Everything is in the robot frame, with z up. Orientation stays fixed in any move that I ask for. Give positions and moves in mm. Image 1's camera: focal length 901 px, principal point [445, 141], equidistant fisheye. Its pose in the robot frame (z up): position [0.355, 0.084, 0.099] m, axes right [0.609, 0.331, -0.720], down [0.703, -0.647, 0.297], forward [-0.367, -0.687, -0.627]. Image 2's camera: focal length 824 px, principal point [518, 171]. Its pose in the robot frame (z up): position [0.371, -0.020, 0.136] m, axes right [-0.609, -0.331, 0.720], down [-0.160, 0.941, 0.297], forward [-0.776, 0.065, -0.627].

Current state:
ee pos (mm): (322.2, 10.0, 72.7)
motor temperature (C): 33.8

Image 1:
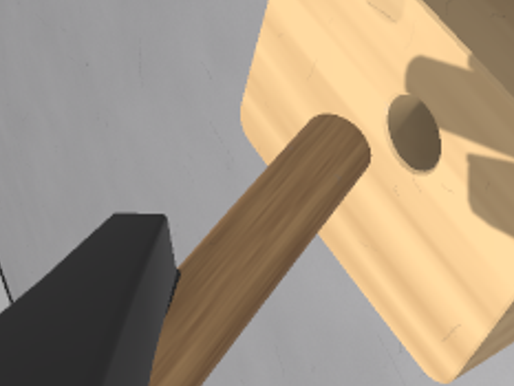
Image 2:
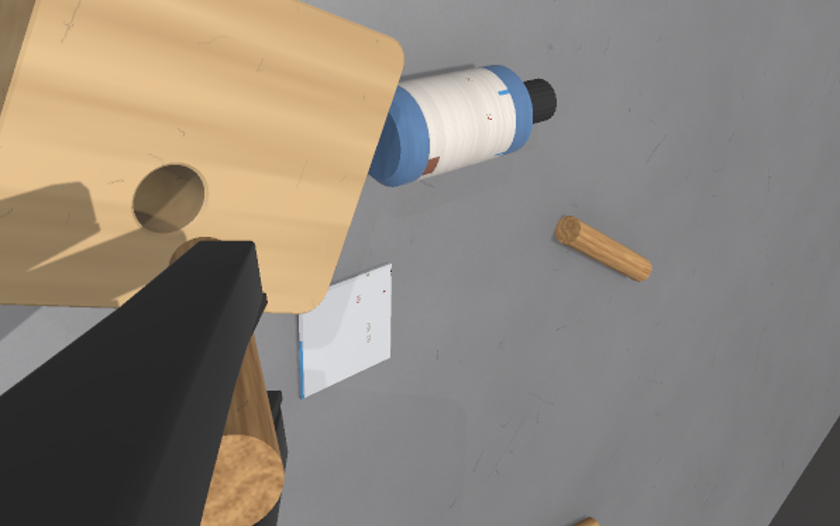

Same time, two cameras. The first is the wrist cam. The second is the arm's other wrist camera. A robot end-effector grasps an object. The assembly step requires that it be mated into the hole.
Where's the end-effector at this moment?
(322.2, 10.0, 72.7)
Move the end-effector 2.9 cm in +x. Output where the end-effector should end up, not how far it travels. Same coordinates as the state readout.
(351.2, 10.0, 72.7)
